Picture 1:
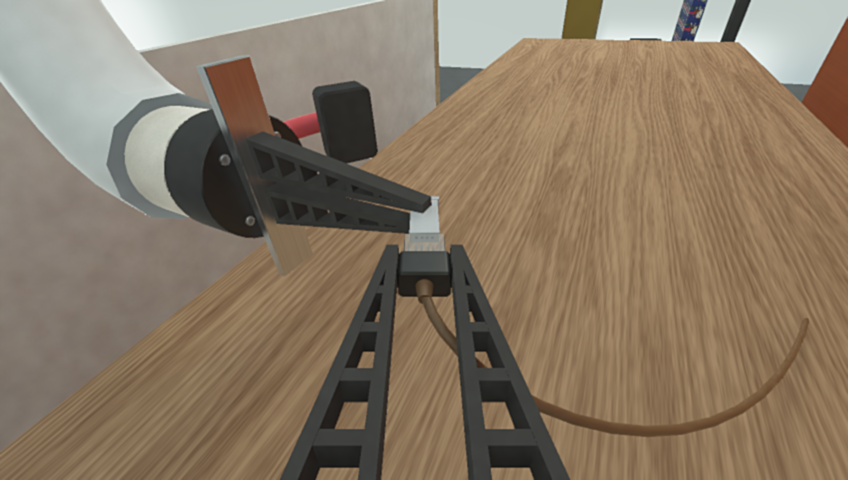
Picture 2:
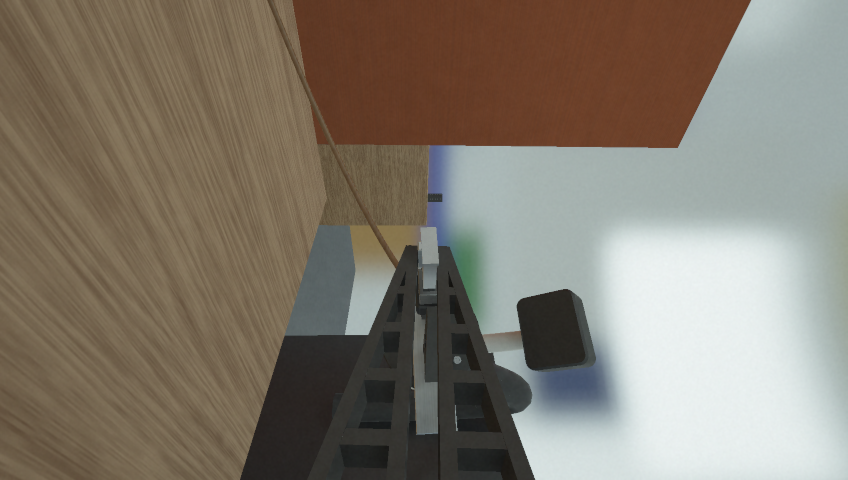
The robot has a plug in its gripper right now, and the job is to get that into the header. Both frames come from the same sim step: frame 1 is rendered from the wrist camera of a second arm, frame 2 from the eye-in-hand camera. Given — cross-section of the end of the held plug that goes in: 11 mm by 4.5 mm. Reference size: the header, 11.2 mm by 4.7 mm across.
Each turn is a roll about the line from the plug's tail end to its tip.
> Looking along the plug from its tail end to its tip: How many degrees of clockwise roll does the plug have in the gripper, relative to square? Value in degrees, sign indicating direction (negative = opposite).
-5
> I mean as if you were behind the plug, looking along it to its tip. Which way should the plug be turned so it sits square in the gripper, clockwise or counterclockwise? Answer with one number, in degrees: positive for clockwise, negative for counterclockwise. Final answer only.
5
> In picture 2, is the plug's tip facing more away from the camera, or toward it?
Away
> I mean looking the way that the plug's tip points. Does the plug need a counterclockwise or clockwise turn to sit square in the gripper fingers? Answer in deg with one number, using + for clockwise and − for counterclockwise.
5
